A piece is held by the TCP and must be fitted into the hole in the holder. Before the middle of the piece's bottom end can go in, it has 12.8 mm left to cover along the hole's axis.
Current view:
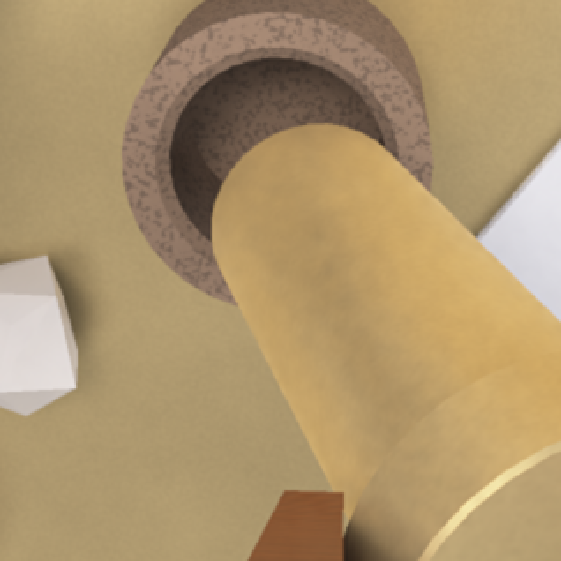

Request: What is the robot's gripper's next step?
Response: Swing the piece's tail end 16° left, pivoting on its tip. Shift the piece 6.1 mm left and 3.2 mm closer to the camera. Then slide it straight in.
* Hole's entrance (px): [277, 168]
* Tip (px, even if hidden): [310, 220]
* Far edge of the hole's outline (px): [263, 269]
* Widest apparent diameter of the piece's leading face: 182 px
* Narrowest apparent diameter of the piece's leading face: 166 px
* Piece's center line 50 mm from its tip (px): [414, 362]
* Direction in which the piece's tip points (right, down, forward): [-0.25, -0.38, 0.89]
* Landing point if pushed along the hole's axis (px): [313, 193]
